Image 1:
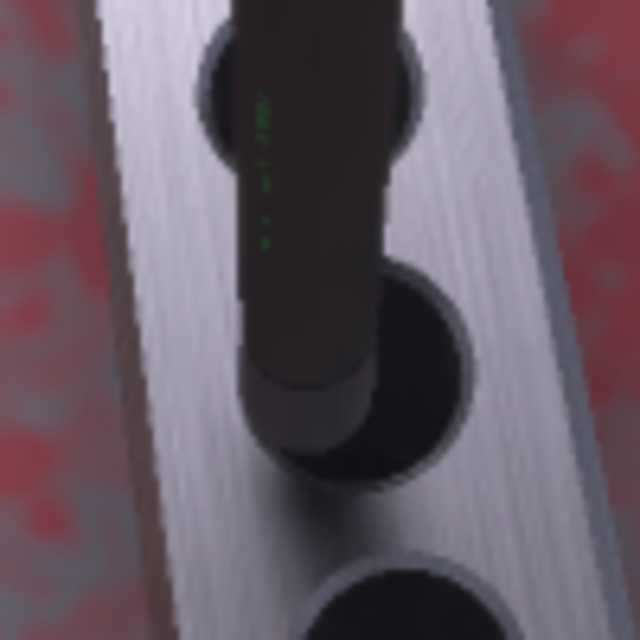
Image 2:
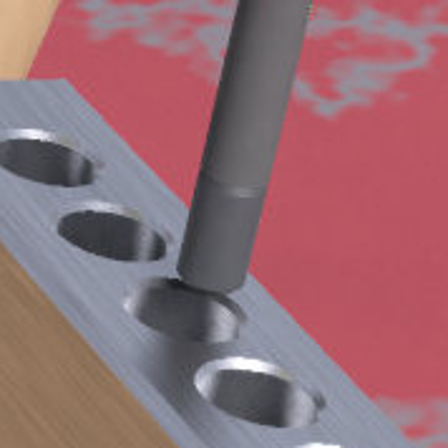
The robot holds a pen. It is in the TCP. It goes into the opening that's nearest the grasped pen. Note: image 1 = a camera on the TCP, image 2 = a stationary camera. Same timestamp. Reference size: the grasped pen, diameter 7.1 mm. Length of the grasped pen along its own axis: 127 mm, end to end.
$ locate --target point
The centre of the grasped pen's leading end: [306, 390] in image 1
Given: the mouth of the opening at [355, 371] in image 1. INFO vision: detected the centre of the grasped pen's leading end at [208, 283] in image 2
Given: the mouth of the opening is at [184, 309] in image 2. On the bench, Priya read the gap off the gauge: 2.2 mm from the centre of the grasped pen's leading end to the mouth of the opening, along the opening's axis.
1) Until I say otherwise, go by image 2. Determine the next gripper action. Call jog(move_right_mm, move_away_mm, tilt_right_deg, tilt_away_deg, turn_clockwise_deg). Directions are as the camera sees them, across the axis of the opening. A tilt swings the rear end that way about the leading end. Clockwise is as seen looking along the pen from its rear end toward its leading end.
jog(-1.6, -2.7, 1, 1, 0)
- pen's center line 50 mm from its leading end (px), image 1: [316, 28]
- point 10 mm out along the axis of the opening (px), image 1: [354, 312]
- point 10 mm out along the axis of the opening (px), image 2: [207, 221]
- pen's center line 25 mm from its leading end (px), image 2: [261, 59]
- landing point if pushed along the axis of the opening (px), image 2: [203, 302]
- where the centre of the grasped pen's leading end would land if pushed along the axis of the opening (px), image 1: [307, 403]
